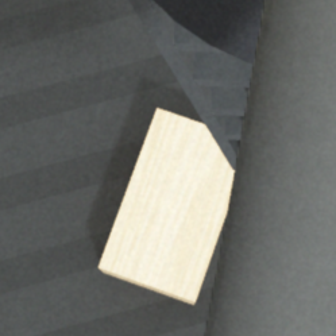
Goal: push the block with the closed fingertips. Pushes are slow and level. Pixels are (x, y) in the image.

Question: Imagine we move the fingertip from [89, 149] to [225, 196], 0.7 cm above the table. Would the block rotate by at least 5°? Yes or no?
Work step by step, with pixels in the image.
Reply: In the image, it goes mostly right.
The center of mass is at [175, 208].
The push's line passes above the center of mass.
Pushing right, above the center of mass, turns it clockwise.
Answer: Yes
